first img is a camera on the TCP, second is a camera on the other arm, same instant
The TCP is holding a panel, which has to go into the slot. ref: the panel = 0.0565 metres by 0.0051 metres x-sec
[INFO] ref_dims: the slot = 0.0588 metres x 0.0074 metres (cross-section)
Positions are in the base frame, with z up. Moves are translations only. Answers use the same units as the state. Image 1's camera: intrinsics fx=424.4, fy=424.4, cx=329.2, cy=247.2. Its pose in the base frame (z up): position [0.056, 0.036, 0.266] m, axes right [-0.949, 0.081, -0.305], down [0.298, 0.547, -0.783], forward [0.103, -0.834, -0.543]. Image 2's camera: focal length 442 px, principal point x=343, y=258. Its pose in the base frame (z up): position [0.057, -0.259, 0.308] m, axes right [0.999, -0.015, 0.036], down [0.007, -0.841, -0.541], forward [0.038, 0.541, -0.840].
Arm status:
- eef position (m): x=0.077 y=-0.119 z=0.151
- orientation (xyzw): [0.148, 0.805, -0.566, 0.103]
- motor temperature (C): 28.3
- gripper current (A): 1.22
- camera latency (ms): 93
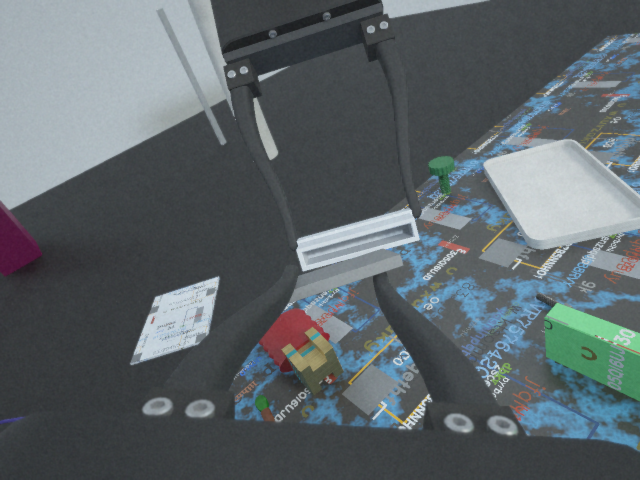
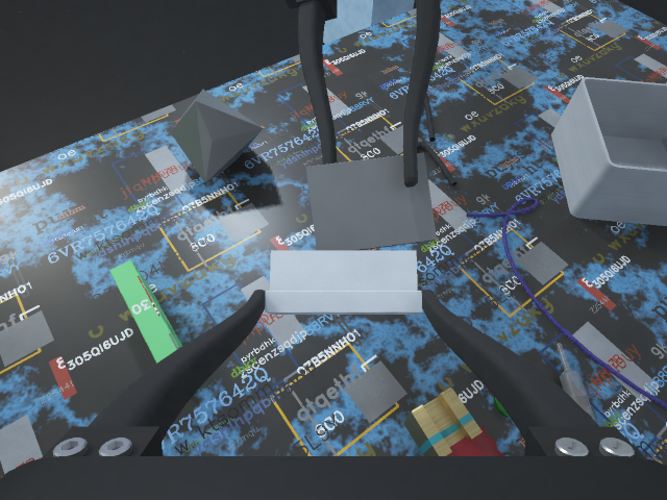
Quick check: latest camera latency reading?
93 ms
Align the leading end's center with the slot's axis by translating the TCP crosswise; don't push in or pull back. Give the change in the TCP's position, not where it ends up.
x=-0.016 y=-0.003 z=0.007
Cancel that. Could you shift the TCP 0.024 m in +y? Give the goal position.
x=0.077 y=-0.095 z=0.151
